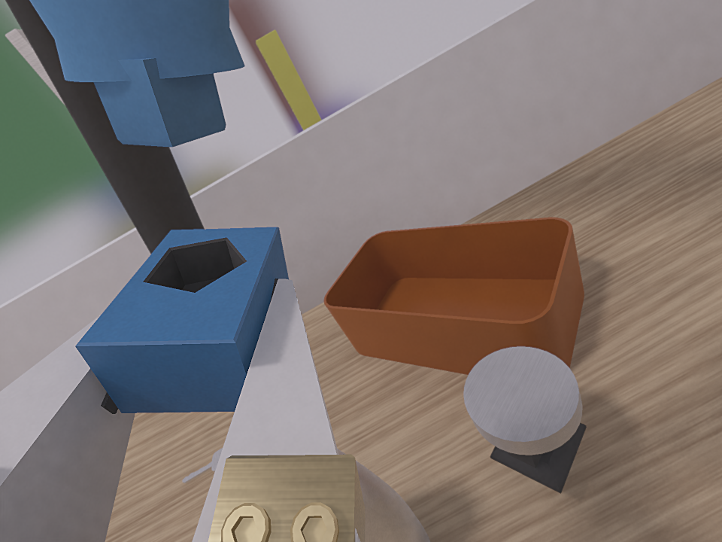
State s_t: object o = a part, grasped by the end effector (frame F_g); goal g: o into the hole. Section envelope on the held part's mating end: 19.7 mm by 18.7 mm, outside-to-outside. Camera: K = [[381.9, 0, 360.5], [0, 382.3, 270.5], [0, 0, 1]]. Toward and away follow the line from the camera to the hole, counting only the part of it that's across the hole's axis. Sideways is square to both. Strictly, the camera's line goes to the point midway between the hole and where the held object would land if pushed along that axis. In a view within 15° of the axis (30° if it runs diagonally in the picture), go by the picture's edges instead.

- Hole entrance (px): (197, 262)
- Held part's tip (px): (176, 132)
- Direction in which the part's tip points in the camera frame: [0.05, 0.81, 0.59]
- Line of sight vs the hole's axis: 60°
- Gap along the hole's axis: 25.8 mm
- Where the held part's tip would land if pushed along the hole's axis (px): (211, 242)
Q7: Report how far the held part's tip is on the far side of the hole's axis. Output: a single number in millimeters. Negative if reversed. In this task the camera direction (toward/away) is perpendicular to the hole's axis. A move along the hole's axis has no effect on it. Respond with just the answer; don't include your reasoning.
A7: 7.1
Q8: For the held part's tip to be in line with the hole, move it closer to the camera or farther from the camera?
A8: Closer
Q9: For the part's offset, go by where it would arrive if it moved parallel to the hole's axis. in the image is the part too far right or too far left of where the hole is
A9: too far right
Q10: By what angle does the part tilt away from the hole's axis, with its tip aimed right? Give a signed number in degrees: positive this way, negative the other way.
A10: 0
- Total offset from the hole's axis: 8.3 mm
